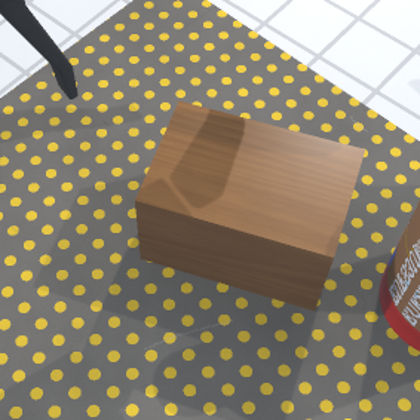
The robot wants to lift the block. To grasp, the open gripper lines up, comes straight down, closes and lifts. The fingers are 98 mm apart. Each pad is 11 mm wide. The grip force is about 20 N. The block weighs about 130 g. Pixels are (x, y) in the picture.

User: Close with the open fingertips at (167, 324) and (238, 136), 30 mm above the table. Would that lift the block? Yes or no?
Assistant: Yes
